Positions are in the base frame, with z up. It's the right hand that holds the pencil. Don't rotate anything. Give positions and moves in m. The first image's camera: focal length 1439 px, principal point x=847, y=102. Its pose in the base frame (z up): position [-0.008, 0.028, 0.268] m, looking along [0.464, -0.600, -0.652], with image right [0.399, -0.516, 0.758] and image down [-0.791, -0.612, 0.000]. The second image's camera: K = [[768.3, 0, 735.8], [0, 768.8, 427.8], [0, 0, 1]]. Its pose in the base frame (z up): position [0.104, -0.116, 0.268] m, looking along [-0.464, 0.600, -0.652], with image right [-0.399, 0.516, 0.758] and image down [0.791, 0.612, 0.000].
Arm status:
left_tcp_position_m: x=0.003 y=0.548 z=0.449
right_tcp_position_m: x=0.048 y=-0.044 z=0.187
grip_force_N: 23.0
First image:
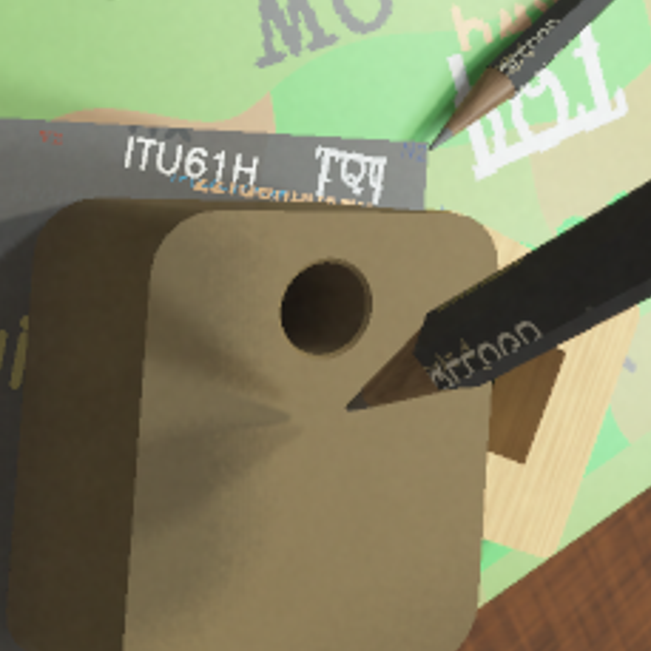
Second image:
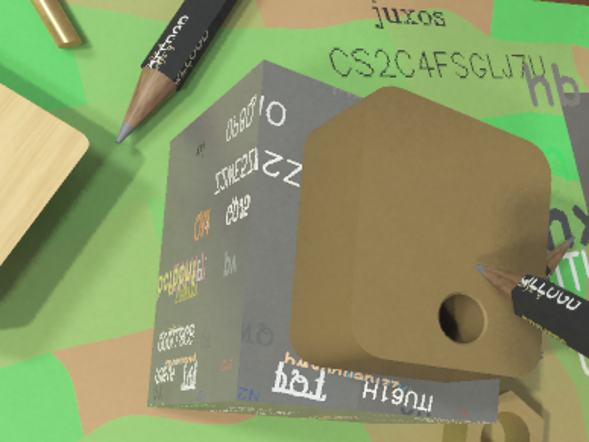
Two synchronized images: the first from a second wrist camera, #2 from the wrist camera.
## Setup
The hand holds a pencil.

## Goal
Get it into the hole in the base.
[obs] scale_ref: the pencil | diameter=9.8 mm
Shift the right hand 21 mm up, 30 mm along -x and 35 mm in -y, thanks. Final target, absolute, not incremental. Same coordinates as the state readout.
x=0.018 y=-0.079 z=0.208
